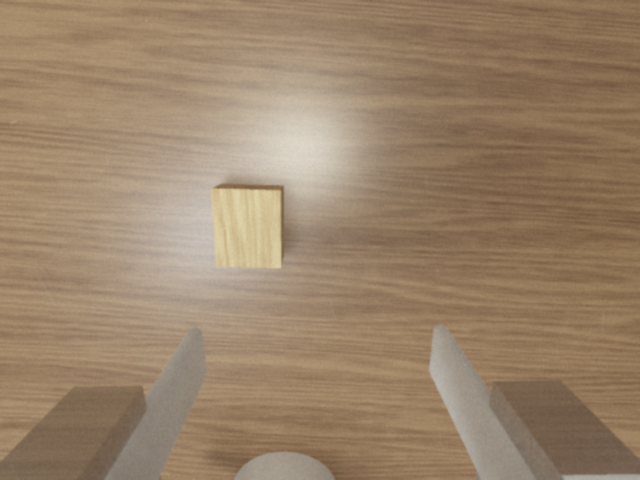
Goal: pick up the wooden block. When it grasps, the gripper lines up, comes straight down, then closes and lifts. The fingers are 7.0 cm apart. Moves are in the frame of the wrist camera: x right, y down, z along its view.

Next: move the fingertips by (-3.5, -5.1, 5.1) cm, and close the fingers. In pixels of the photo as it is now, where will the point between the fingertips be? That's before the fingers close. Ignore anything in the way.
(244, 204)

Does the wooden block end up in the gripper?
Yes.

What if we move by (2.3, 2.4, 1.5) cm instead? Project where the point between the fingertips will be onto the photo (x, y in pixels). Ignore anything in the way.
(384, 403)

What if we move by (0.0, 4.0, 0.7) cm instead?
(318, 464)

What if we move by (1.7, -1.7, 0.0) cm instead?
(374, 294)

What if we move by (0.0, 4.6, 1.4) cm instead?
(318, 469)

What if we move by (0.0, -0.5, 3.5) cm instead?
(318, 309)

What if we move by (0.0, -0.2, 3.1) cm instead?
(318, 319)

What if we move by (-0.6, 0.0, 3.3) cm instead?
(302, 323)
